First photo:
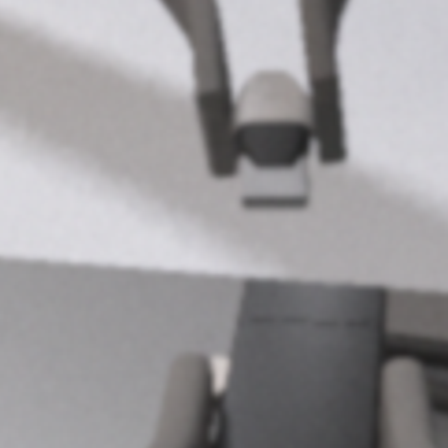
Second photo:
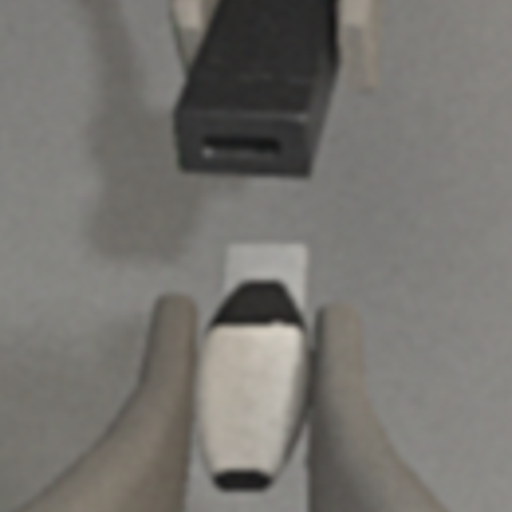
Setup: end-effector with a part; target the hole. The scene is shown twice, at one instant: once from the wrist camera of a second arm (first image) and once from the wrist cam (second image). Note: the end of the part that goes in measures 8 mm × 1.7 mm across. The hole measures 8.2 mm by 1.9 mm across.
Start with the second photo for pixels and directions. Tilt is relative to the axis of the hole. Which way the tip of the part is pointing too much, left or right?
It points too much to the left.

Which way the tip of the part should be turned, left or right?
It should be turned to the right.

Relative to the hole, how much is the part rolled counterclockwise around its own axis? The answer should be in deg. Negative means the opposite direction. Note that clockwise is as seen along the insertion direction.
0

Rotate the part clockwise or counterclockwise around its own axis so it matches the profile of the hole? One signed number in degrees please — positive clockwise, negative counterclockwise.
0

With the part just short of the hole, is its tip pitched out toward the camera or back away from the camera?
Back away from the camera

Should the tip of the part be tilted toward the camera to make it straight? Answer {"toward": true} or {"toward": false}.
{"toward": true}

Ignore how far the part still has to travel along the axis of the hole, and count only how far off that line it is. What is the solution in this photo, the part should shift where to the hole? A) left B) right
A

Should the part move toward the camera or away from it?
away

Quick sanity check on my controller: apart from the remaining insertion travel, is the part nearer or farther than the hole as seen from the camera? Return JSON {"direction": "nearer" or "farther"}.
{"direction": "nearer"}

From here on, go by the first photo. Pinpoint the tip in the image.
(275, 202)

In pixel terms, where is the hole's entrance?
(315, 312)

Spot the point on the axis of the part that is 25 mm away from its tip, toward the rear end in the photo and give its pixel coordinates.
(272, 96)

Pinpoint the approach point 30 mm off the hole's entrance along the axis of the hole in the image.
(334, 162)

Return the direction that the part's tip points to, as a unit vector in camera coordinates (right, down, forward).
[0.04, 0.53, -0.85]

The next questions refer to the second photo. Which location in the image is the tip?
(265, 250)

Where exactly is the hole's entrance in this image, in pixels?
(241, 146)

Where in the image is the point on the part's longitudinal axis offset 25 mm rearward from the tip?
(246, 437)

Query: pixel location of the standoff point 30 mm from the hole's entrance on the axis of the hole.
(179, 332)

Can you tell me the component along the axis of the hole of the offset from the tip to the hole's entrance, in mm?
18.8 mm

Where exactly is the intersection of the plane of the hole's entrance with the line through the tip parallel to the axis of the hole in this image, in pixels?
(297, 140)

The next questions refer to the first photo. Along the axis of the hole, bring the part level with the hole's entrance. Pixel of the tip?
(257, 300)
